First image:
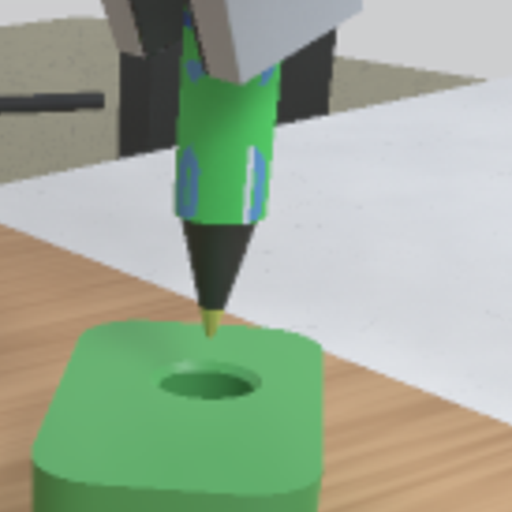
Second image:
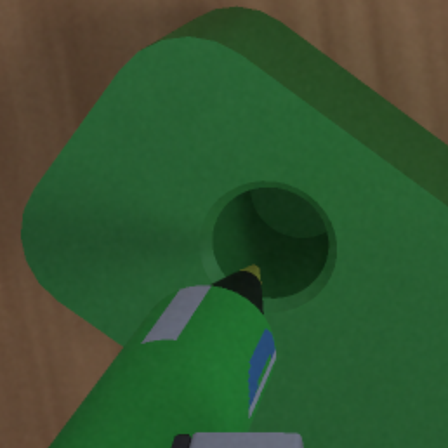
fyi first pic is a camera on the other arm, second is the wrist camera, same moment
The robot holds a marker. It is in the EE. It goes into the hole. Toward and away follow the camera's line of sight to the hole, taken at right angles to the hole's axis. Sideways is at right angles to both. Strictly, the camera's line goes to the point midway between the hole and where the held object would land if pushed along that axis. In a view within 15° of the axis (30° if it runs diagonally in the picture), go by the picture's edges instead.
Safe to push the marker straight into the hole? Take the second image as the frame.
Yes. It's lined up and straight, so slide it straight in.
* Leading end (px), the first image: (210,336)
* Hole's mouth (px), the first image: (206,379)
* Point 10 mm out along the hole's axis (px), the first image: (210,320)
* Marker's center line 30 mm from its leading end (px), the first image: (224,143)
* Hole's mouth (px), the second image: (268,247)
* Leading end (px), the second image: (253,270)
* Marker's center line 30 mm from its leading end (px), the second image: (174,407)
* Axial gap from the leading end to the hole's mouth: 7.3 mm
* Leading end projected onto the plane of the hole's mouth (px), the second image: (267,246)
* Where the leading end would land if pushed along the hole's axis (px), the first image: (207,379)
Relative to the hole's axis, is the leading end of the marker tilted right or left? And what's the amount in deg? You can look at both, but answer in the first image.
0°
